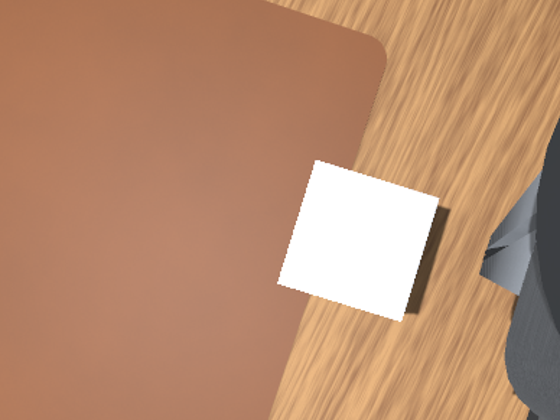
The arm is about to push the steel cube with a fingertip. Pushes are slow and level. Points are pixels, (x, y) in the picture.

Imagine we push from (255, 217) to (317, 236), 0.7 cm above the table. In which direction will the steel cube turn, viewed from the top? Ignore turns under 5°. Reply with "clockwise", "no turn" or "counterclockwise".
no turn

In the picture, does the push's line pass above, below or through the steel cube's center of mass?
Through it

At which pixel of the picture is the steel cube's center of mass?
(355, 244)
